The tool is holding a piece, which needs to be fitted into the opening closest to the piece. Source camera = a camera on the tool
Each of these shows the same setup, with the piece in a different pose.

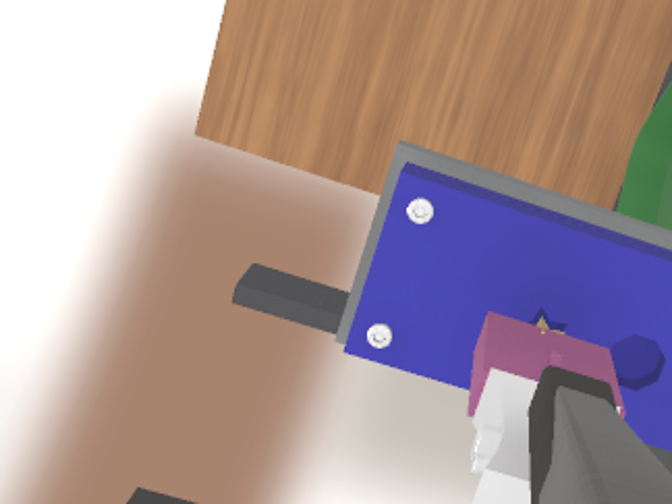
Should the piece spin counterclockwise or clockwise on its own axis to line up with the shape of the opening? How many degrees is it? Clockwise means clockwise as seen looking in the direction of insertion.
0.0°
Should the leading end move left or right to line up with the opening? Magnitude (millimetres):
0.0 mm
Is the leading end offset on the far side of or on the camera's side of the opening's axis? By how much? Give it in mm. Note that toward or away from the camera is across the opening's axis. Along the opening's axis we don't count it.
0.0 mm
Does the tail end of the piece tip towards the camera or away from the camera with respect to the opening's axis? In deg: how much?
0.0°
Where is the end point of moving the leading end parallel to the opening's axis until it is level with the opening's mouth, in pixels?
(540, 332)
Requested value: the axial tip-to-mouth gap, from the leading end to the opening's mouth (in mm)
3.1 mm

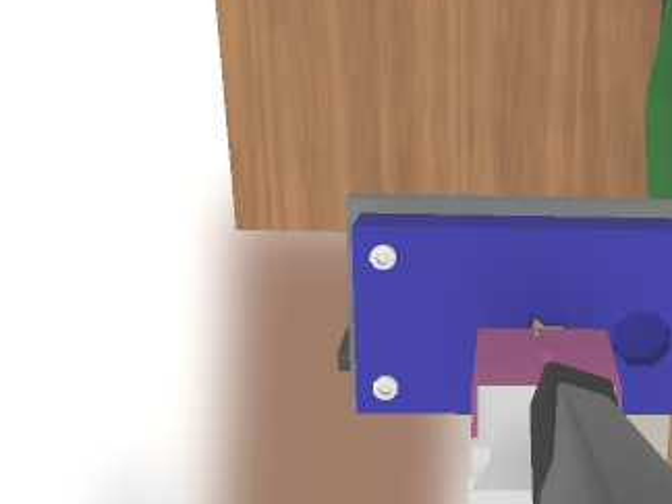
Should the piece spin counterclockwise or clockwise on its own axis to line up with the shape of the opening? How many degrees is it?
0.0°
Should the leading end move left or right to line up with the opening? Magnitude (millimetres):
Left, 0.3 mm
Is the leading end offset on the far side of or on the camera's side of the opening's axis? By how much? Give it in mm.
0.0 mm
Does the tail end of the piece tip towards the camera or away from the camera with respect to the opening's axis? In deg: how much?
0.0°
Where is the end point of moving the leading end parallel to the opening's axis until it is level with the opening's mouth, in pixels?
(541, 338)
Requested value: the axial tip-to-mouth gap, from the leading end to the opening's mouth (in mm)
0.2 mm
